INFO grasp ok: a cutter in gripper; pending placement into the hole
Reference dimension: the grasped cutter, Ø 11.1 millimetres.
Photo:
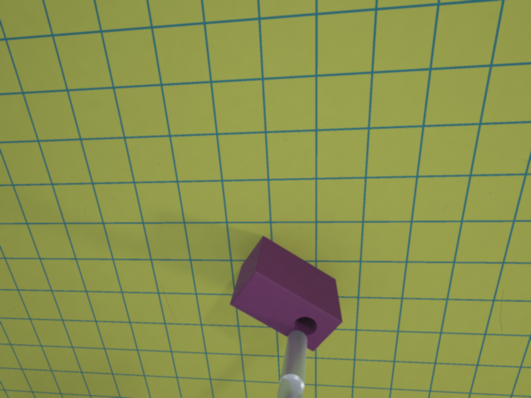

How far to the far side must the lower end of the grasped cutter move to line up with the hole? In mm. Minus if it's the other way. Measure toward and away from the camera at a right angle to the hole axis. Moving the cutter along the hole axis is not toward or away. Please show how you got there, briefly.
Leading end at [297, 339], hole at [305, 326]
Gap along the axis ≈ 1.4 mm
Pushed straight in, it lands at [297, 337]
Its miss has a component of 11.3 px to the far side
Scale that way ≈ 1.38 px/mm
Offset = 11.3 / 1.38 = 8.2 mm
Final answer: -8.2

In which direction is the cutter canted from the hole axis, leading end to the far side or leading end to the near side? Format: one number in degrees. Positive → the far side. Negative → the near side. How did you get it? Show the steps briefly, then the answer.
If it were straight, the cutter would be seen about 45° from end-on
It's seen about 29° from end-on
Its tail end leans 45 - 29 = 16° to the near side, so its leading end points to the far side
Final answer: 16

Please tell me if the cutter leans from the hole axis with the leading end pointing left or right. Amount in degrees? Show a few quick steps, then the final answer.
Leading end at [297, 339]
30 mm back along its center line: [293, 372]
If it were straight, that would be at [296, 387]
The difference has a component of 3.2 px left
At about 2.13 px/mm, that's 3.2 / 2.13 = 1.5 mm
Its tail end leans asin(1.5 / 30) = 3° that way, so its leading end points right
Final answer: Right, 3°

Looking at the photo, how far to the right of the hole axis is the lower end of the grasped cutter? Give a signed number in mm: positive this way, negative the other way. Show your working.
Leading end at [297, 339], hole at [305, 326]
Gap along the axis ≈ 1.4 mm
Pushed straight in, it lands at [297, 337]
Its miss has a component of 8.0 px left
Scale that way ≈ 1.8 px/mm
Offset = 8.0 / 1.8 = 4.4 mm
Final answer: -4.4

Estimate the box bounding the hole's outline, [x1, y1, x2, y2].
[293, 316, 317, 335]

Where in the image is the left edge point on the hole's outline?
[293, 325]

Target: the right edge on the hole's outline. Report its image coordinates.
[317, 326]

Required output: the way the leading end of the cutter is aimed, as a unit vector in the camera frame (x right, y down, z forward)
[0.16, -0.09, 0.98]
